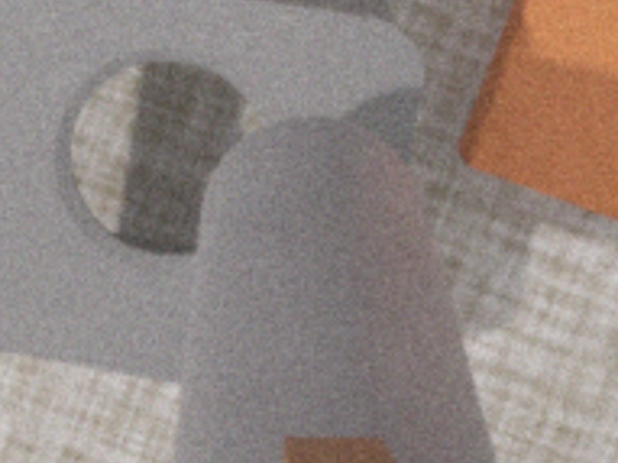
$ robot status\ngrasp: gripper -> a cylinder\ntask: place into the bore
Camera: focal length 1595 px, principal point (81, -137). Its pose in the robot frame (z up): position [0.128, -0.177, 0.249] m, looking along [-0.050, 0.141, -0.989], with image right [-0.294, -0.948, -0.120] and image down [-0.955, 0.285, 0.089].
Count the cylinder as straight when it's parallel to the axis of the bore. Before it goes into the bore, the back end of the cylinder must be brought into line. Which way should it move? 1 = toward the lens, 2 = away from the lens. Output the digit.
1
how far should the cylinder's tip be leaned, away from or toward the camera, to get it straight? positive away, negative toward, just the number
+2.5°
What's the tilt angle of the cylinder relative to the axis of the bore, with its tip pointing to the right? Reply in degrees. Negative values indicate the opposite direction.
-0.5
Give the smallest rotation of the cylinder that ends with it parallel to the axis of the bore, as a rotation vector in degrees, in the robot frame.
[0, 3, 0]
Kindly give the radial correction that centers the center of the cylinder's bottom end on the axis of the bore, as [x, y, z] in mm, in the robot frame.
[6.1, 17.5, 0.0]
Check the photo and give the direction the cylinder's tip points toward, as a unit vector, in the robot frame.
[0.04, -0.01, -1.00]
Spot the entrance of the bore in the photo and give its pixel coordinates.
(168, 161)
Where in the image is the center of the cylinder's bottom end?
(312, 223)
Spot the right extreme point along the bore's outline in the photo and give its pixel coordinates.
(268, 171)
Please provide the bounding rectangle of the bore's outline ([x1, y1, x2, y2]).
[68, 62, 269, 259]
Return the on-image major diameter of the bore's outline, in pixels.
202
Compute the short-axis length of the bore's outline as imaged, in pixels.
194
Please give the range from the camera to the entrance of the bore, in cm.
21.6 cm
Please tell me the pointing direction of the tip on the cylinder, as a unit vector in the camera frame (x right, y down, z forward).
[0.11, -0.13, 0.98]
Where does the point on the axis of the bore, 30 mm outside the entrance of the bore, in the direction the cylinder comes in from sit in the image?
(150, 233)
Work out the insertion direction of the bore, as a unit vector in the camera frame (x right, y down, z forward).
[0.12, -0.09, 0.99]
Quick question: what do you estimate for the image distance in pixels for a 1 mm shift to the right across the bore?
7.5
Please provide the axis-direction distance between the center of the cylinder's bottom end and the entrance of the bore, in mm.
22.4
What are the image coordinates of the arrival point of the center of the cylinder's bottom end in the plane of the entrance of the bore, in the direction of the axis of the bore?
(308, 170)
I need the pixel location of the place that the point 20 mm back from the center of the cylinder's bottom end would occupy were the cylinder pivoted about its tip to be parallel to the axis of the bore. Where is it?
(317, 283)
